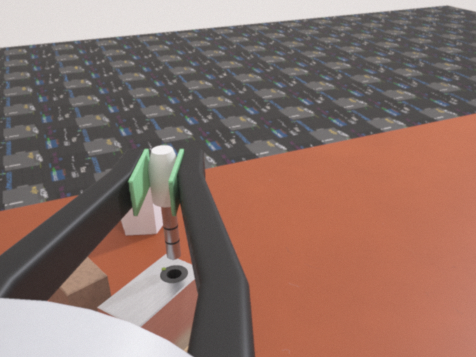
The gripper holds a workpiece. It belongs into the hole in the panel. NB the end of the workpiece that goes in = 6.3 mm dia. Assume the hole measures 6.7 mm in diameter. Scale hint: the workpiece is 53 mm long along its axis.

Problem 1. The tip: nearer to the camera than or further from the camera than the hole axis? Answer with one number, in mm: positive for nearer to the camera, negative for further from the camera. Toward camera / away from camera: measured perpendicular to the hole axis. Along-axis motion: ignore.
-3.2
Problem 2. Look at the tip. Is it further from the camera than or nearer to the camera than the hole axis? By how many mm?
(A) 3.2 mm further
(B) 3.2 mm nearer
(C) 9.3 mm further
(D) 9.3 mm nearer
A
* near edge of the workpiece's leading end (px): (174, 260)
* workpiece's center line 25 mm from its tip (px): (168, 209)
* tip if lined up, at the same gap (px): (172, 261)
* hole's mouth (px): (174, 273)
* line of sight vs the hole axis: 51°
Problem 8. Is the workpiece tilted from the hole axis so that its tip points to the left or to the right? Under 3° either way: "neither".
neither
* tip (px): (174, 257)
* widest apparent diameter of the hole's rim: 15 px
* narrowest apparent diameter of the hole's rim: 9 px
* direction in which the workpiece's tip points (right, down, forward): [0.00, 0.88, 0.48]
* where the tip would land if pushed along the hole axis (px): (175, 269)
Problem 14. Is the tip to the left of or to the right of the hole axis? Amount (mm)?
right, 0.8 mm
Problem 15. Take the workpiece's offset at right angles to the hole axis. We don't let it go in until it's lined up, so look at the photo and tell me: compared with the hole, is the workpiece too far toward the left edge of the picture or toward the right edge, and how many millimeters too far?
Toward the right edge, 0.8 mm
